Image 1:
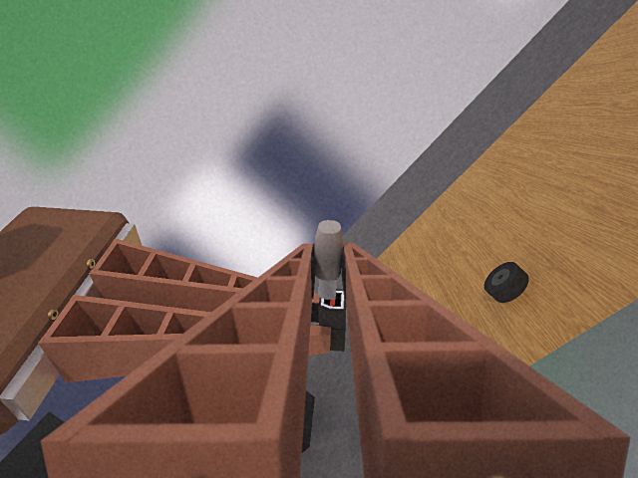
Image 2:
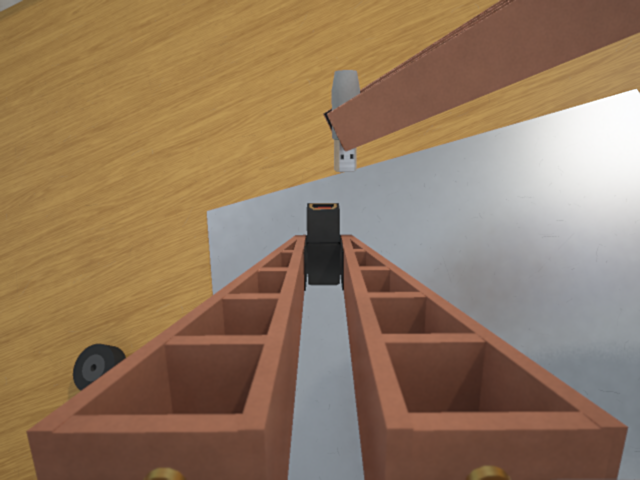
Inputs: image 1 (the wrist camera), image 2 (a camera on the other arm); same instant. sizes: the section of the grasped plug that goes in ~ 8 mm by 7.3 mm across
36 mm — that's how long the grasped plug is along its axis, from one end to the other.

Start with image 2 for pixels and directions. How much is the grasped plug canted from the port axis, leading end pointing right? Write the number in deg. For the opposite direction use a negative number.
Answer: 0
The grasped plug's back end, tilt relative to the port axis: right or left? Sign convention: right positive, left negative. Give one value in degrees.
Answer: 0
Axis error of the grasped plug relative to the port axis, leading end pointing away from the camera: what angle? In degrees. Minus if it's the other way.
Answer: -3
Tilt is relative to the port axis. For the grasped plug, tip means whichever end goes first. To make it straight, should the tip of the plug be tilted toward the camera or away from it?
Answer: The tip should be tilted 3° away from the camera.
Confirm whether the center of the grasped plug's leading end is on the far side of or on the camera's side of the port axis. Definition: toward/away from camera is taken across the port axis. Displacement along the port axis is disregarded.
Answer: Camera's side
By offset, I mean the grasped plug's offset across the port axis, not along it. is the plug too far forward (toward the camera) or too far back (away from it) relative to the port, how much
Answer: too far forward, 2 mm
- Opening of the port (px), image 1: (332, 299)
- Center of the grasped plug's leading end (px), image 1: (326, 292)
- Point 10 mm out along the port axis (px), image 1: (332, 284)
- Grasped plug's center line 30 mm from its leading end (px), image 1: (329, 238)
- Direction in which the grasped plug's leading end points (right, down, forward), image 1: [-0.02, 0.77, 0.64]
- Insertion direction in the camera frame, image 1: [0.03, 0.77, 0.64]
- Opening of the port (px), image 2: (323, 206)
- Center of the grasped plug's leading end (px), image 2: (345, 171)
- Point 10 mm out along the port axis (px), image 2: (322, 181)
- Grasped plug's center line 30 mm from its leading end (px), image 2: (345, 88)
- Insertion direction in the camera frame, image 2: [0.01, 0.95, 0.30]
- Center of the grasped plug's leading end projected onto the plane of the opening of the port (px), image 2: (345, 207)
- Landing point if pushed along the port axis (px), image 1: (327, 313)
